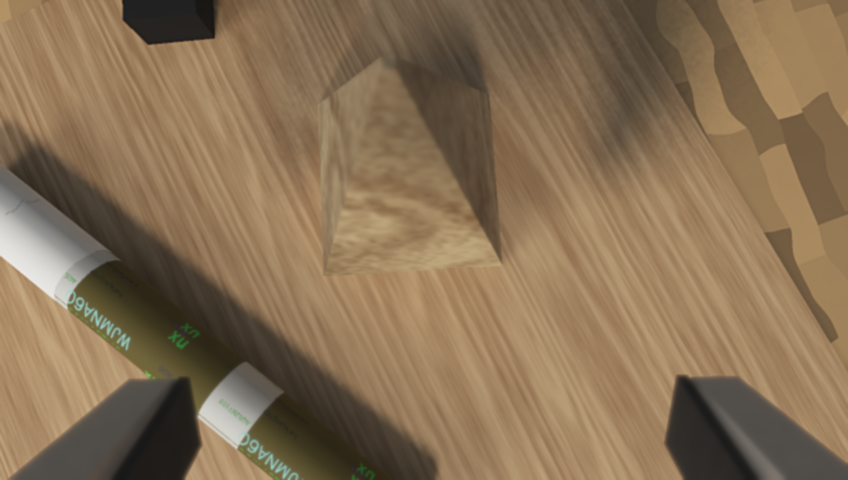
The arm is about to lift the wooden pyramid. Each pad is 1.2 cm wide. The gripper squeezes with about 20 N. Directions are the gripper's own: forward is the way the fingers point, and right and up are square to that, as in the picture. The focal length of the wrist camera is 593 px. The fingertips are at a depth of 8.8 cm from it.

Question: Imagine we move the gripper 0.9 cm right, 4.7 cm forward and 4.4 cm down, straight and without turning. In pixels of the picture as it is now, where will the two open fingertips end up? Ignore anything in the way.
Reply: (329, 433) and (609, 432)

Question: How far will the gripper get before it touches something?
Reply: About 4.3 cm
